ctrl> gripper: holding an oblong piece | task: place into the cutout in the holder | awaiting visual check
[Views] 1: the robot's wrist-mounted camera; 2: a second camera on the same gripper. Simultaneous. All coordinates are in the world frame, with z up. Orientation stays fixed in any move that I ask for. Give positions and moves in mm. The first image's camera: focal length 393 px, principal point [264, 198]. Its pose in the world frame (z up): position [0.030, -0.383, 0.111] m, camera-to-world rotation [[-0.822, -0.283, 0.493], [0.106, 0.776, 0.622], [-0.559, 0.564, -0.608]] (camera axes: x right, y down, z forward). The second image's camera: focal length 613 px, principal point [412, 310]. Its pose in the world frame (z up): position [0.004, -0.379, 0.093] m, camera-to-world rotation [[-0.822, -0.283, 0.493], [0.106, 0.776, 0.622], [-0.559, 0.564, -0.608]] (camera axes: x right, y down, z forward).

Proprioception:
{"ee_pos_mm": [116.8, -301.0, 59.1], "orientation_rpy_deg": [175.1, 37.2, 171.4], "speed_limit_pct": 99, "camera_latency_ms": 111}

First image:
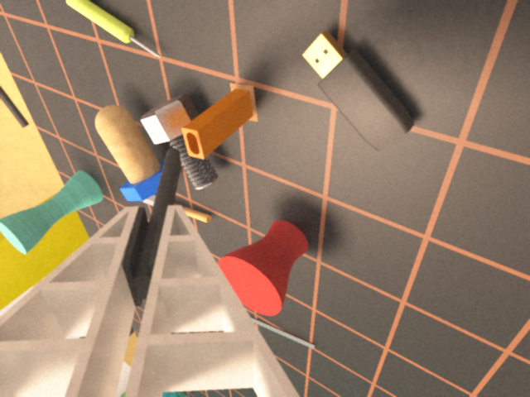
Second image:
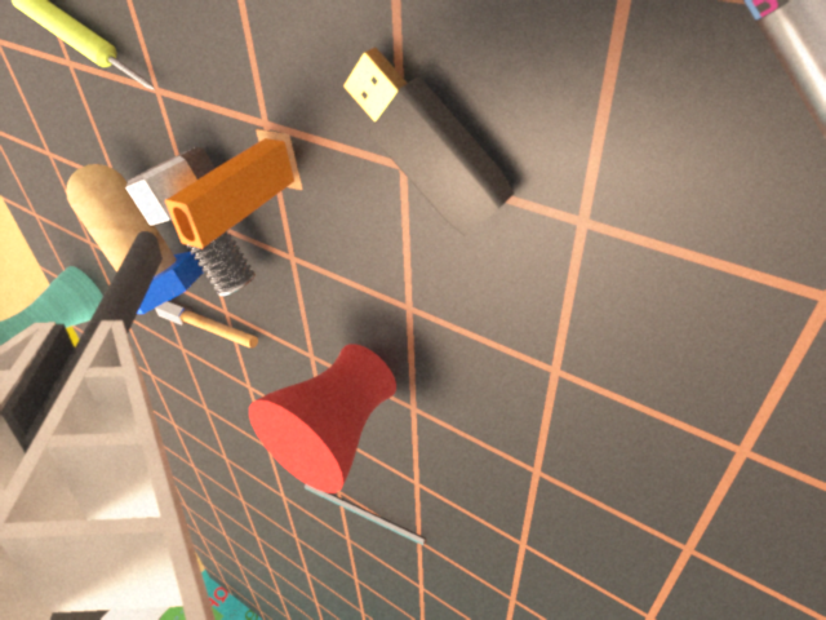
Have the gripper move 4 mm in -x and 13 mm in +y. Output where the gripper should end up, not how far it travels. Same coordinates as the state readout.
[112.8, -288.0, 59.1]

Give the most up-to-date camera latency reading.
111 ms
